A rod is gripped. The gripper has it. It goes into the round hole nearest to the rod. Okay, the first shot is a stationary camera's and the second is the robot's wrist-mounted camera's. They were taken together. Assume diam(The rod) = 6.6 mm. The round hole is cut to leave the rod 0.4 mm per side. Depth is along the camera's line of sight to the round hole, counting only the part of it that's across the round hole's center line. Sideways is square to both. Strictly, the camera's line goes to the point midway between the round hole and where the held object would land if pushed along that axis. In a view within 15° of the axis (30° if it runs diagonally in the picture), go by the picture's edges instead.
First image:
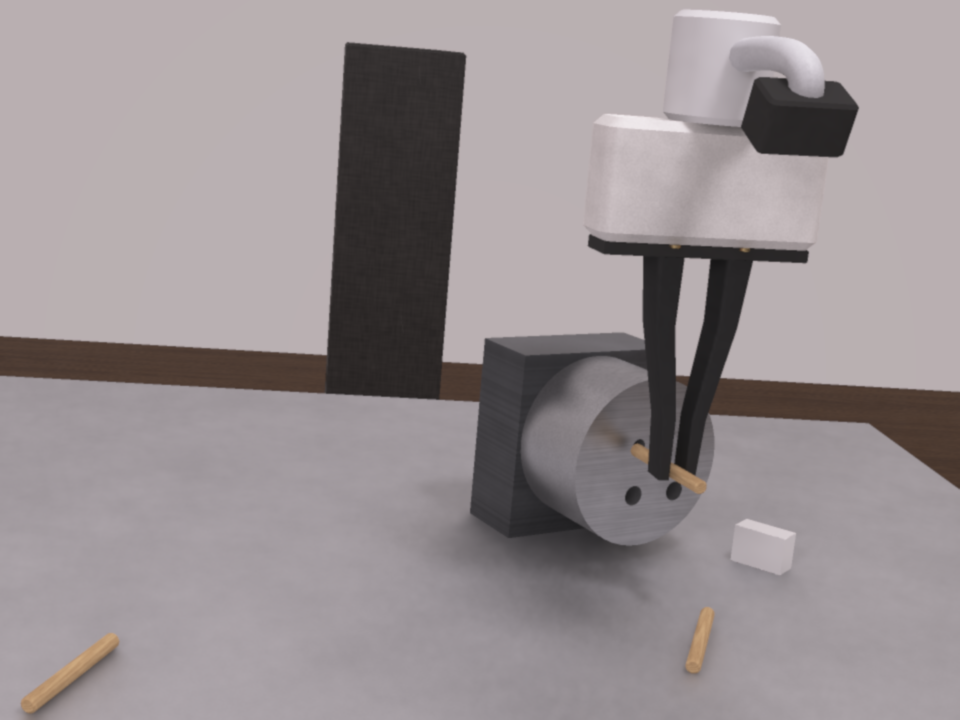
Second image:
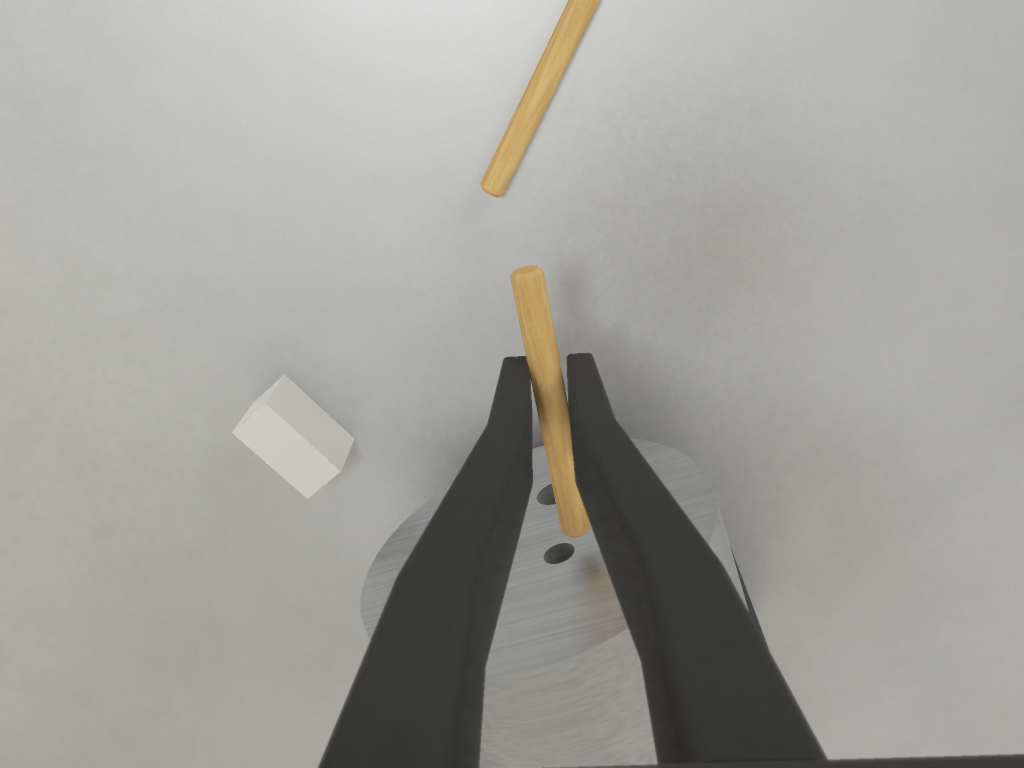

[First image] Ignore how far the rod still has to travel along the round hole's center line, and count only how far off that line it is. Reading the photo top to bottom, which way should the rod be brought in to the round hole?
Toward the top

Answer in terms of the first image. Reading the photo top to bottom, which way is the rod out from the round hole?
Toward the bottom

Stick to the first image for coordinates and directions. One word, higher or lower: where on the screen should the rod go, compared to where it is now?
higher

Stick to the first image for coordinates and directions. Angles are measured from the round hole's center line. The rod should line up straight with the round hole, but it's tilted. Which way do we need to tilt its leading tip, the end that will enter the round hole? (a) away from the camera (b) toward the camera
b

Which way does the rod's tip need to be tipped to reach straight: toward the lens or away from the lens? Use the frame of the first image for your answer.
Toward the lens, by 7.6°.

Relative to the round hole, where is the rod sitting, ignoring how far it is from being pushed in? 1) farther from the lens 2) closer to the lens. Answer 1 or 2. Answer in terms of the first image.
2

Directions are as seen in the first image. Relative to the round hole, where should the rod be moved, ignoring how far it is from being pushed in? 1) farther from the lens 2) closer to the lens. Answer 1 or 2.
1

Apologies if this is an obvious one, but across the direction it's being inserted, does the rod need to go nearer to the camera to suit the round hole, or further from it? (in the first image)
further
